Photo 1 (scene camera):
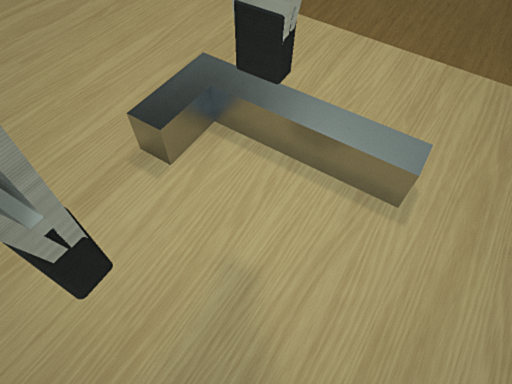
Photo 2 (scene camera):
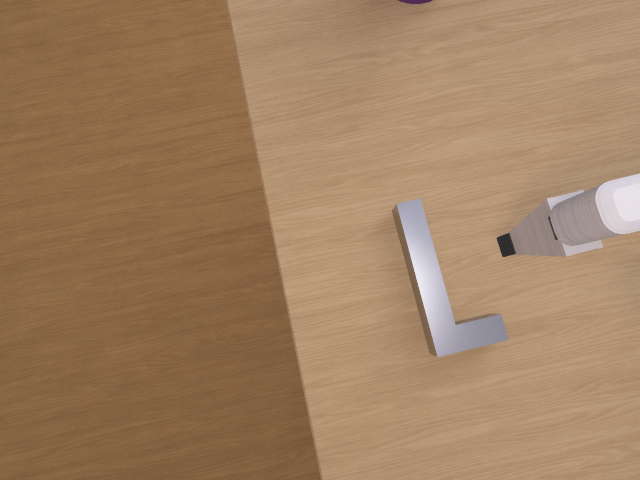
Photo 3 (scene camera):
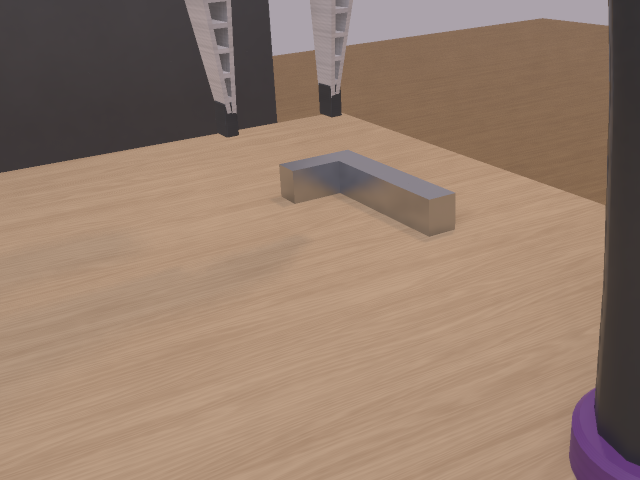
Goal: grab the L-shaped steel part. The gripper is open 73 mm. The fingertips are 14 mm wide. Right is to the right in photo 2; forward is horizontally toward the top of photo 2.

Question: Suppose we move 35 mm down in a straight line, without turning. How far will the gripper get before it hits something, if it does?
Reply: All the way
